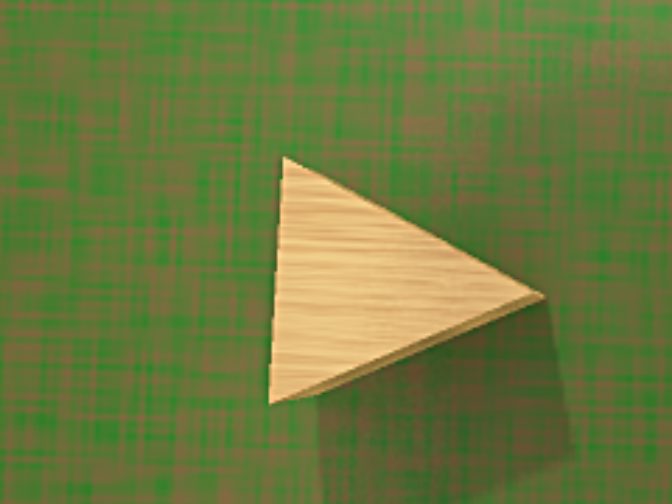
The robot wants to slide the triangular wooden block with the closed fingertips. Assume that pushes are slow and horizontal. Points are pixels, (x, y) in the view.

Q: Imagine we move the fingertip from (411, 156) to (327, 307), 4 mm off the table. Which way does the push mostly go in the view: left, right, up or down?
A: down

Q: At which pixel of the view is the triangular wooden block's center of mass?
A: (380, 287)

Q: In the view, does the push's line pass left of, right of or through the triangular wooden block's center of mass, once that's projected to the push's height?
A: Left of it

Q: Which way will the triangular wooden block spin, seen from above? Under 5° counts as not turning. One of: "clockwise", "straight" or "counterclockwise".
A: counterclockwise
